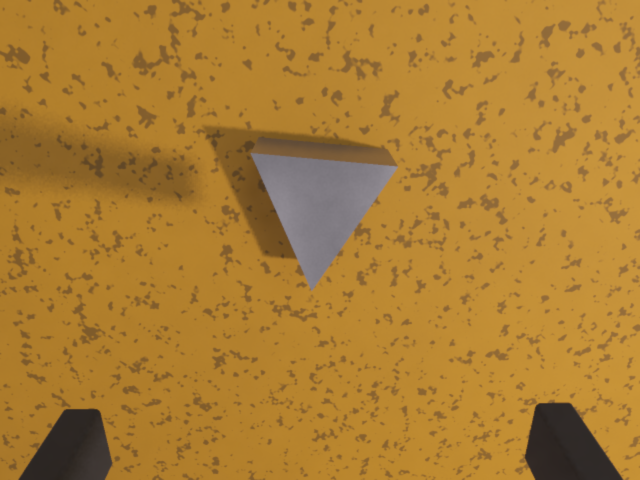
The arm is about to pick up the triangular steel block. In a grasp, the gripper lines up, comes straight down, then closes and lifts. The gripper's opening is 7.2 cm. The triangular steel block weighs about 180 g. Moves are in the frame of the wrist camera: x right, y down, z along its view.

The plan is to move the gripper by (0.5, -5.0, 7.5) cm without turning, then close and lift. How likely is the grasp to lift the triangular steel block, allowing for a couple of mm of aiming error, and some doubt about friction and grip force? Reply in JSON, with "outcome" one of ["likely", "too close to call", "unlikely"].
{"outcome": "too close to call"}

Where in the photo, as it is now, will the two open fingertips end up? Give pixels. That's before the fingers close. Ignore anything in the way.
(224, 187) and (446, 185)

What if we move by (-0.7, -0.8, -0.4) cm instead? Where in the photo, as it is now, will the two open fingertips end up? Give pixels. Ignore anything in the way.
(51, 399) and (494, 393)

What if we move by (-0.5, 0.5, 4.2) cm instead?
(160, 392) and (441, 388)

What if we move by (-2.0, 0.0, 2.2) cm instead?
(58, 395) and (393, 391)

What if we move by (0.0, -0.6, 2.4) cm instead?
(154, 365) and (482, 361)

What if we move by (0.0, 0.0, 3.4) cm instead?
(169, 379) and (468, 375)
